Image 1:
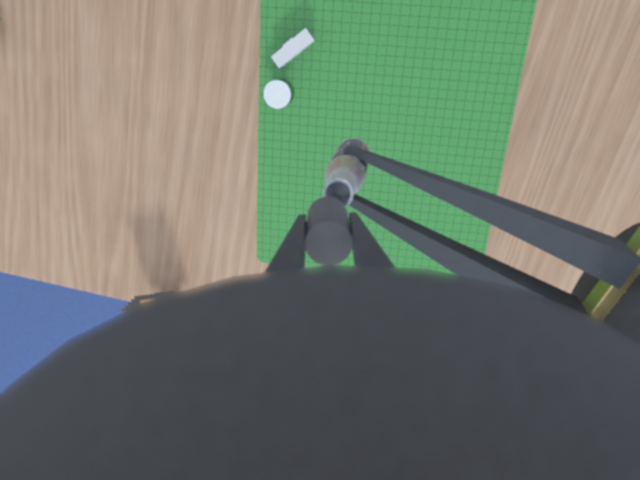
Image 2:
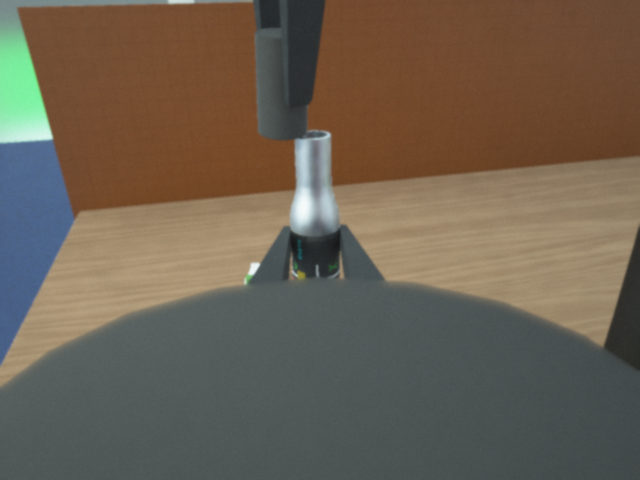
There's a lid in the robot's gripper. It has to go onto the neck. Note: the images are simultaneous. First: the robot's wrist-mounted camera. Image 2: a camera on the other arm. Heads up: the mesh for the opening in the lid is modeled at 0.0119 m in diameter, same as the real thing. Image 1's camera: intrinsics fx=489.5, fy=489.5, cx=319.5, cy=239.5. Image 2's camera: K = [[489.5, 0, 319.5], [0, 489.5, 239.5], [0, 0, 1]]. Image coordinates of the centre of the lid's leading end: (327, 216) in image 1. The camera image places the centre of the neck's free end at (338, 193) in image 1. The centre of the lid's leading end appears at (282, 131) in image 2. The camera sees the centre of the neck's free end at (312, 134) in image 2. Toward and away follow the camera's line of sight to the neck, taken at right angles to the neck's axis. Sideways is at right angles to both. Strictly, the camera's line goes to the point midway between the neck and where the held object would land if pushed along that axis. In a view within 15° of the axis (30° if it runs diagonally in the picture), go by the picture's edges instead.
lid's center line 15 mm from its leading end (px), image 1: (328, 229)
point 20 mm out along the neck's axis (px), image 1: (331, 209)
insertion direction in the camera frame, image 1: [0.14, -0.35, 0.93]
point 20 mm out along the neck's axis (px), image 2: (310, 67)
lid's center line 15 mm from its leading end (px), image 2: (282, 83)
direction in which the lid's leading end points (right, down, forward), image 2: [-0.04, 0.84, 0.54]
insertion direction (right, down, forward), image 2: [0.02, 0.90, 0.43]
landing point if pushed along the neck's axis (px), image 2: (282, 135)
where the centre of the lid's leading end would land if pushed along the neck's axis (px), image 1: (327, 215)
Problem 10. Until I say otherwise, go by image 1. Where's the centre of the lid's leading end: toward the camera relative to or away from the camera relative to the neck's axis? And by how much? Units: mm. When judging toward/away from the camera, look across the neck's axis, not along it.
away, 9 mm
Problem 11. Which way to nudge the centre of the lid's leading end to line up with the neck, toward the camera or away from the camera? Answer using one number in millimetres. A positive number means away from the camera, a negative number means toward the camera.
-9
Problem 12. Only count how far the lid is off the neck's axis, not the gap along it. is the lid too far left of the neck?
yes
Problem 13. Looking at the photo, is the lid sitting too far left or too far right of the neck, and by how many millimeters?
Too far left, 1 mm
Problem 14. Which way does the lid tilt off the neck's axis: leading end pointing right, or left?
left
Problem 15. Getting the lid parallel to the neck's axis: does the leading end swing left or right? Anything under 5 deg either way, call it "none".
right
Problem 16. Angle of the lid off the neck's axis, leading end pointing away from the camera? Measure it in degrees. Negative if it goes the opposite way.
3
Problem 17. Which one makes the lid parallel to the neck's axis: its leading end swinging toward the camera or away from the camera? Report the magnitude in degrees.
toward, 3 deg
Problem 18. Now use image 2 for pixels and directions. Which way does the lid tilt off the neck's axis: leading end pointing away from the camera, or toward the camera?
away
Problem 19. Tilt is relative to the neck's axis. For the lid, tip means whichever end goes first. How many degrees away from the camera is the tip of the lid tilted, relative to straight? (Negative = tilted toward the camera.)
7°
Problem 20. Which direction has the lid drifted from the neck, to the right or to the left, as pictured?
It has drifted to the left.
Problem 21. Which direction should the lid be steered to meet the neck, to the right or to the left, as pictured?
It should be steered to the right.
